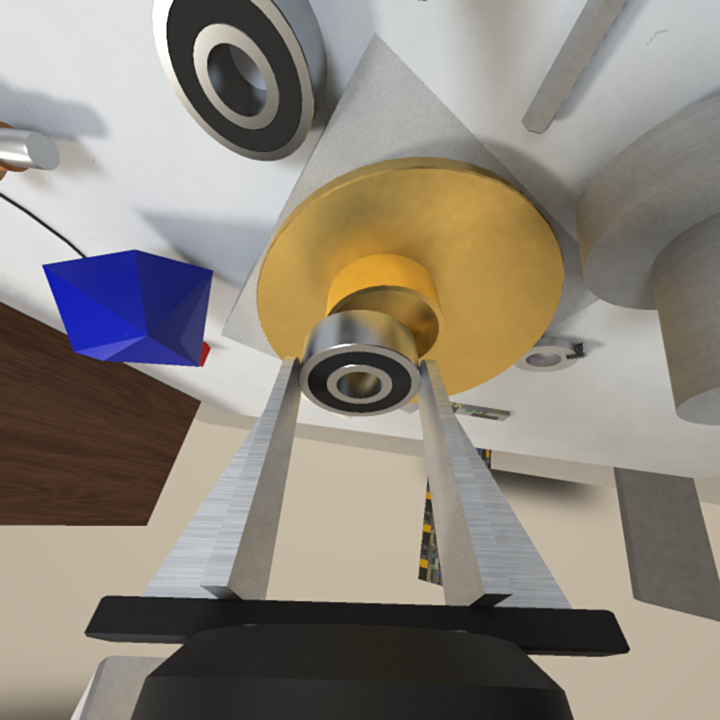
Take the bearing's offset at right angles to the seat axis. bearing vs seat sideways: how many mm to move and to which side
9.6 mm, right
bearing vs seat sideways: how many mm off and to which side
9.6 mm, left
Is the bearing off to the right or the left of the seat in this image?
The left
